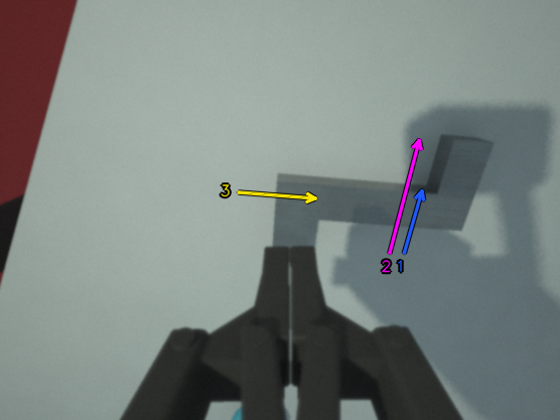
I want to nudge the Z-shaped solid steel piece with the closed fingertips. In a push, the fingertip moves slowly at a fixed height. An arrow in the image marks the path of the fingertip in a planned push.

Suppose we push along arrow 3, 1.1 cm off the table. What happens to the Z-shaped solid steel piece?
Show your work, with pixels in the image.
The push goes from (238, 192) to (315, 198).
In the image, it goes mostly right.
The center of mass is at (370, 202).
The push's line passes through the center of mass.
Pushing right, through the center of mass, slides it with almost no turn.
Answer: It slides along with almost no turn.
